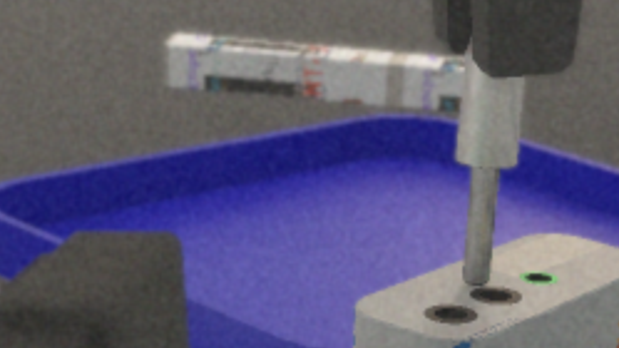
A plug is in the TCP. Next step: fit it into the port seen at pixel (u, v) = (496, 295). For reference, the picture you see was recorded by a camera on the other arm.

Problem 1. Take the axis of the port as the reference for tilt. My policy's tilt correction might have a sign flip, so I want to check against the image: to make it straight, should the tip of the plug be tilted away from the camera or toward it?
The tip should be tilted away from the camera.
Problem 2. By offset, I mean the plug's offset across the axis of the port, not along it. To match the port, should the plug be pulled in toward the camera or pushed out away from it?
Pulled in
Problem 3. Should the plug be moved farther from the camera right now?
No
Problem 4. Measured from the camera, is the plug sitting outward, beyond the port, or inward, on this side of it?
Outward
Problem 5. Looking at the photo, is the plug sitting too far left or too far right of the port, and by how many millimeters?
Too far left, 3.1 mm
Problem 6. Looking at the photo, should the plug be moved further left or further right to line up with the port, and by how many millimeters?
Further right, 3.1 mm
